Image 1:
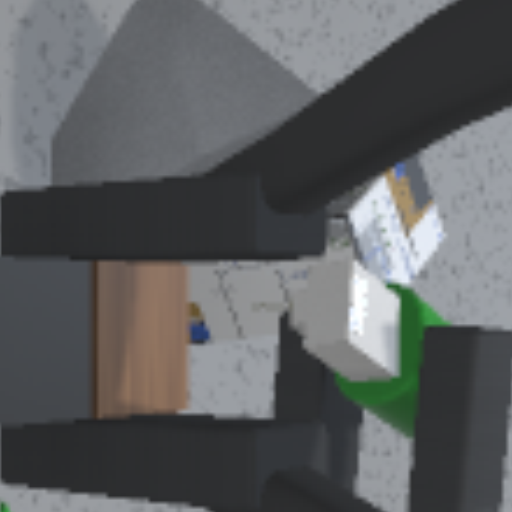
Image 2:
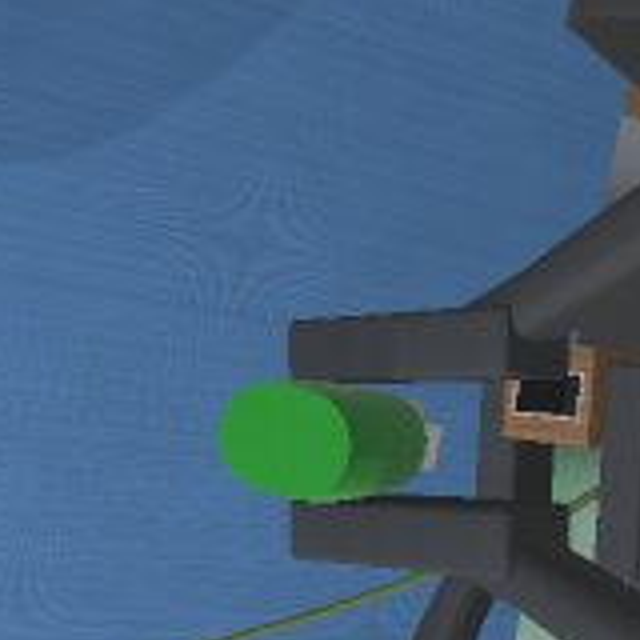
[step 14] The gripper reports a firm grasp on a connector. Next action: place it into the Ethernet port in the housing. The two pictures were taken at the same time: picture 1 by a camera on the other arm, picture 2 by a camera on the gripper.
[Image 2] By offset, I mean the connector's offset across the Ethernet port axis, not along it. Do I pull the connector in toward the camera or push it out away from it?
Pull it in toward the camera, 4.8 mm.
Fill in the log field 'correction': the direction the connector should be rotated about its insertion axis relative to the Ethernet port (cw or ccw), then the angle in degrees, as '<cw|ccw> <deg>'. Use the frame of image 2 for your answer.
ccw 8.2
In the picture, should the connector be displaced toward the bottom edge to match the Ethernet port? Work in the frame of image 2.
No
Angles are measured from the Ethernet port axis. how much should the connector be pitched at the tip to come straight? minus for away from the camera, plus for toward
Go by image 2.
+20.7°
